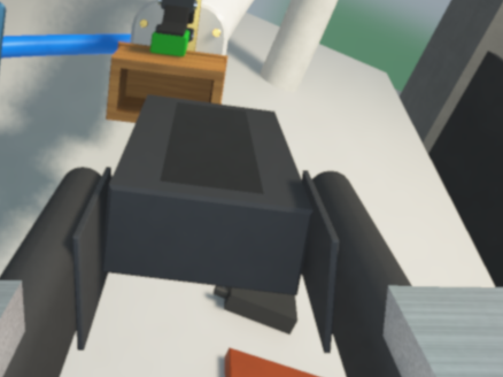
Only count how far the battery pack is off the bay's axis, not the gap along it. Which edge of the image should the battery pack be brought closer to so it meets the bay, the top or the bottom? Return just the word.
bottom
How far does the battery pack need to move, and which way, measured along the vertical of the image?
5.6 mm toward the bottom
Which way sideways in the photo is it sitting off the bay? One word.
right
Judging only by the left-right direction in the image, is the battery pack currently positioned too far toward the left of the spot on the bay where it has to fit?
No
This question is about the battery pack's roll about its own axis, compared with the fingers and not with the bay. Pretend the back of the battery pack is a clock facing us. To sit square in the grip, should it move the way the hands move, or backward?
It should move backward, 7°.
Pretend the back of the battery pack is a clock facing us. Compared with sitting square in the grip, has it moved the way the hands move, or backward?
It has moved the way the hands move, 7°.
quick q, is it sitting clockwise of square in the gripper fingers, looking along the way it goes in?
yes
